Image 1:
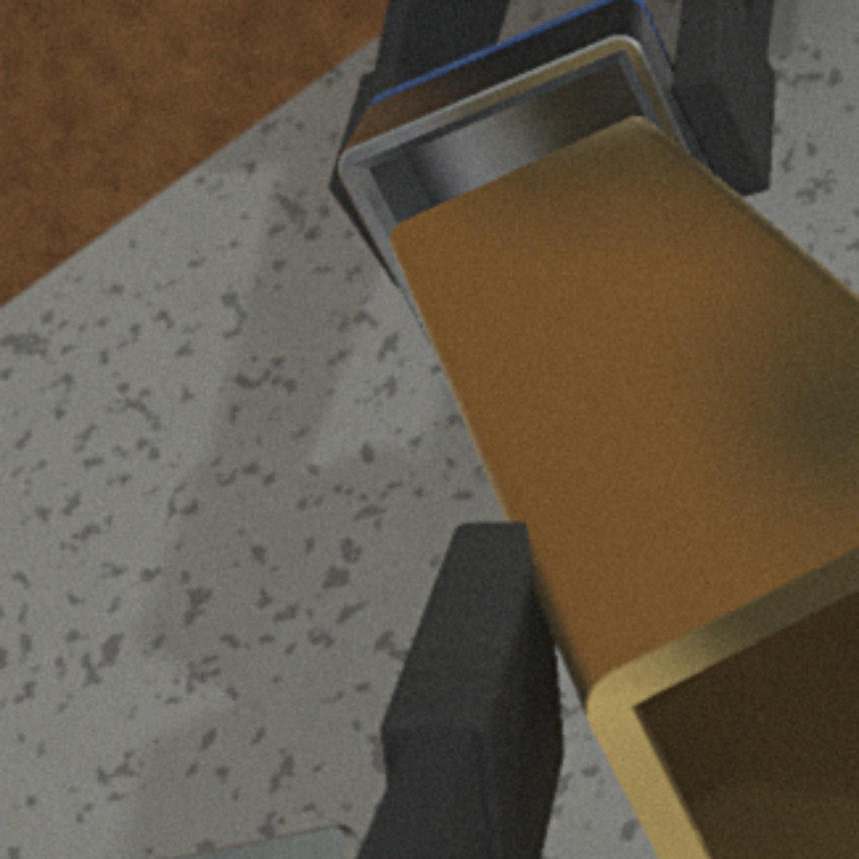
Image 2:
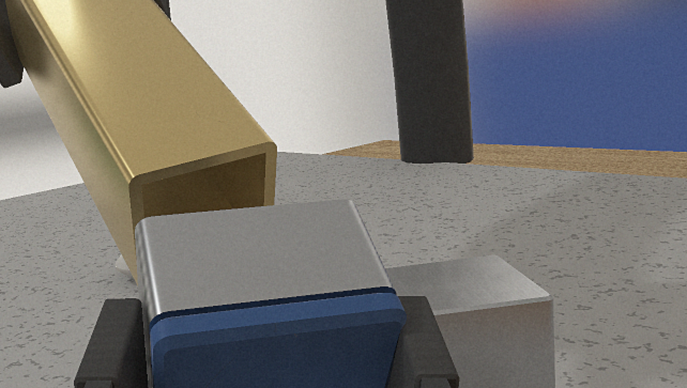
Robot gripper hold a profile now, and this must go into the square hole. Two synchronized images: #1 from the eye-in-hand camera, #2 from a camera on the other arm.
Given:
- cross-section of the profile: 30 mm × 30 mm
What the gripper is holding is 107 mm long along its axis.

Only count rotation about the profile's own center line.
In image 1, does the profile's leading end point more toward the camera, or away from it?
Away
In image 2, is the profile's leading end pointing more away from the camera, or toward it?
Toward
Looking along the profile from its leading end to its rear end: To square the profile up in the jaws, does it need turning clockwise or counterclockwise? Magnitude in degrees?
Counterclockwise, 21 degrees
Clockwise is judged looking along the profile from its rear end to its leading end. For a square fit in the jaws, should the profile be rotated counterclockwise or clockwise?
Clockwise
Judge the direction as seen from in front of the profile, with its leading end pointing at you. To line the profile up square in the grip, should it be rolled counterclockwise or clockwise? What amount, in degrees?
Counterclockwise, 21 degrees
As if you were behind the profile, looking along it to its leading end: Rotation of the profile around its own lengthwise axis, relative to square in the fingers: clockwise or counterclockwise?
Counterclockwise
